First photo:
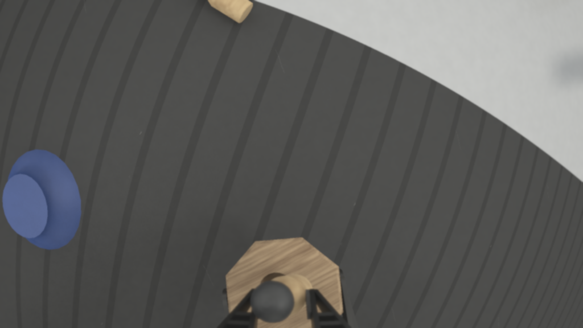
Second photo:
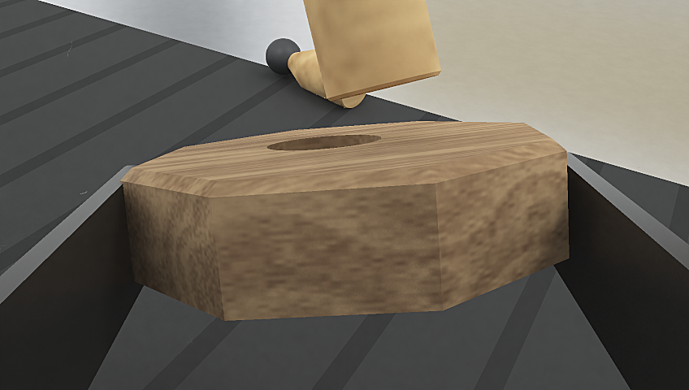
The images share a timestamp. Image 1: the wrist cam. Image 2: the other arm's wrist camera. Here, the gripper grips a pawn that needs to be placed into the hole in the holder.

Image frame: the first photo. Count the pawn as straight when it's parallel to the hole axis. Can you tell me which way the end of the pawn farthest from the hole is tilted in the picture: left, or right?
Left
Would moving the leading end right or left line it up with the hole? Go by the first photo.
left
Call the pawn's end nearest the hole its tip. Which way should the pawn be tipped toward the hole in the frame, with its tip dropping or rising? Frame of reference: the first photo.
rising
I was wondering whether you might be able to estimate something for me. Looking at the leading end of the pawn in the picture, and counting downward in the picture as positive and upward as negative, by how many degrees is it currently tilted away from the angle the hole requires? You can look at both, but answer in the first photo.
+2°
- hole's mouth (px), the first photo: [276, 289]
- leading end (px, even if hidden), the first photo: [295, 291]
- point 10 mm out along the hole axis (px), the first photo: [274, 291]
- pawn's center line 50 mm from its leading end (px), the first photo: [266, 304]
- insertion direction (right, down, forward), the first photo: [0.04, 0.28, 0.96]
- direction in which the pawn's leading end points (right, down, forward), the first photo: [0.20, 0.31, 0.93]
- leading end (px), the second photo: [384, 88]
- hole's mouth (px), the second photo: [324, 142]
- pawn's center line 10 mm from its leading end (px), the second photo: [369, 22]
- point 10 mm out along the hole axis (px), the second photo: [318, 77]
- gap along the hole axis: 7.6 mm
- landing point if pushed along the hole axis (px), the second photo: [387, 138]
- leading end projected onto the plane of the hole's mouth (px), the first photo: [295, 289]
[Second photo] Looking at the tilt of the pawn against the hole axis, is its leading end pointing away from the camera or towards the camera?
towards
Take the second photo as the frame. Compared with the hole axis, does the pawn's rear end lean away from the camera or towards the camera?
away
